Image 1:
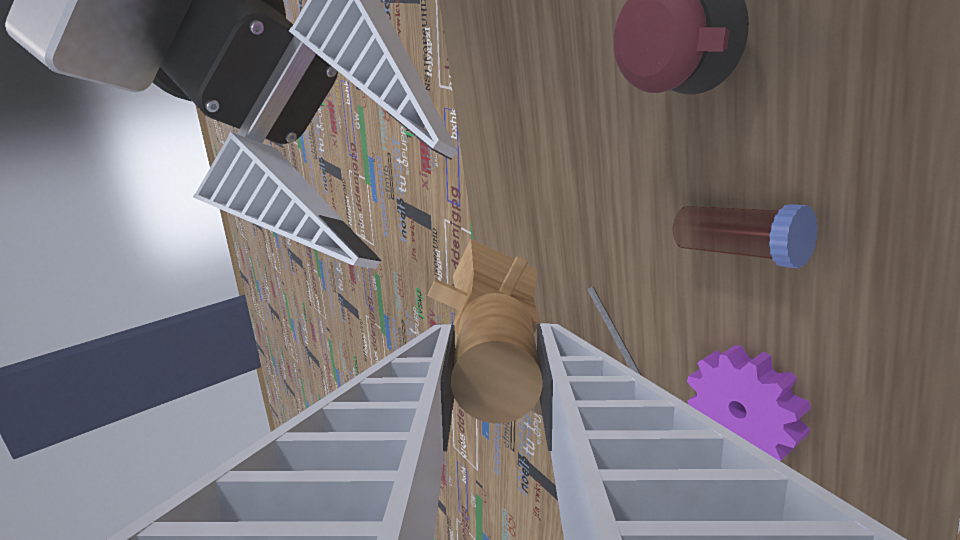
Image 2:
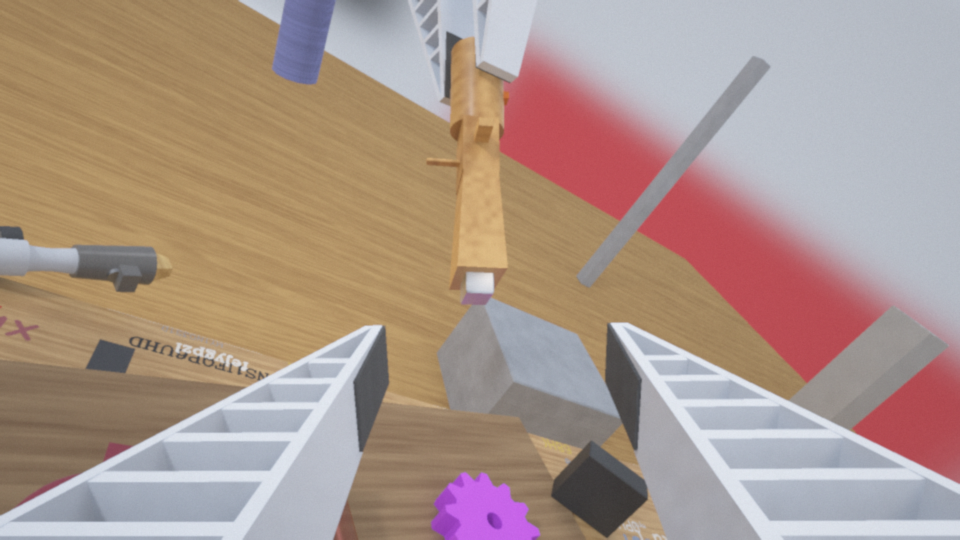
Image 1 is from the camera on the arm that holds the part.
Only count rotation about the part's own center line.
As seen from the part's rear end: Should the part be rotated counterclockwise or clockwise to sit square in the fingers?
counterclockwise

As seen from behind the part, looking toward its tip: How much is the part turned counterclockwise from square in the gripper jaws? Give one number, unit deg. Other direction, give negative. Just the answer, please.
-27

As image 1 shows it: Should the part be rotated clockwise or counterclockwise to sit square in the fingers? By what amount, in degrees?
27 deg counterclockwise
